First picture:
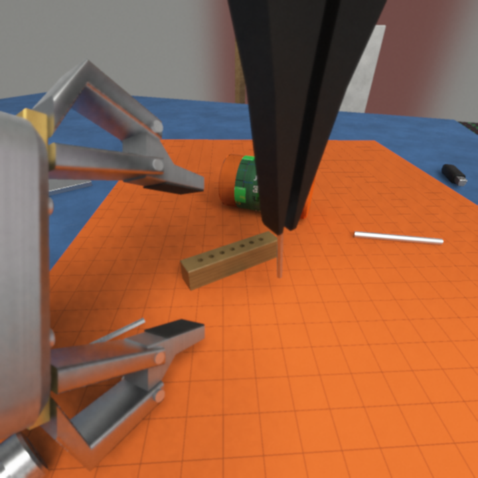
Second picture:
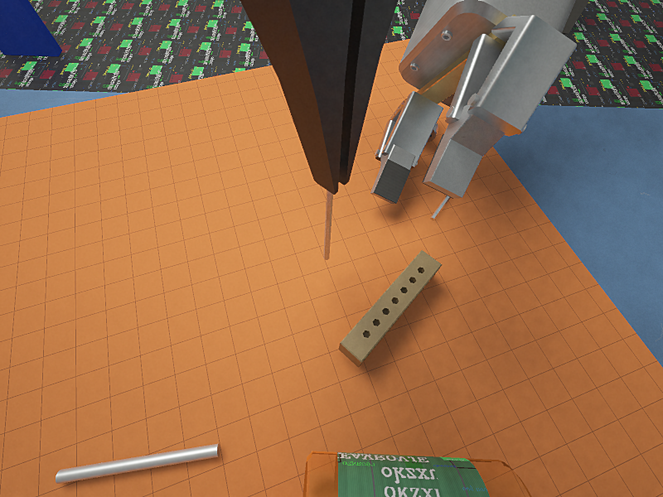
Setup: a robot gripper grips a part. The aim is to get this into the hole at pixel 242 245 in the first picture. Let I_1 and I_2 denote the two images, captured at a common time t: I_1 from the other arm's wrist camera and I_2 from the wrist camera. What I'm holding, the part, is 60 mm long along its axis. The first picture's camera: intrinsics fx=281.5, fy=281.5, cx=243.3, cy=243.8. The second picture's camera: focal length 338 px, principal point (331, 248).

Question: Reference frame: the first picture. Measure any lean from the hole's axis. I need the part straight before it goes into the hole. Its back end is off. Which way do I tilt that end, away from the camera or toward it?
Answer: Away from the camera.
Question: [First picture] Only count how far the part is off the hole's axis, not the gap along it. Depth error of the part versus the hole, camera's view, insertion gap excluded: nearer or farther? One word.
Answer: nearer
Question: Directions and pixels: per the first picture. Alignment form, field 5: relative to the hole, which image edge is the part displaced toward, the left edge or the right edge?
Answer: Right edge
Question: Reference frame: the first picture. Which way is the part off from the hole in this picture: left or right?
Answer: right
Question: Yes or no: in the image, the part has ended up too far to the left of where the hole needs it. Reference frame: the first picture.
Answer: No
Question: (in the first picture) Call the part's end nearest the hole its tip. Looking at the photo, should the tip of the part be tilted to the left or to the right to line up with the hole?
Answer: To the left.
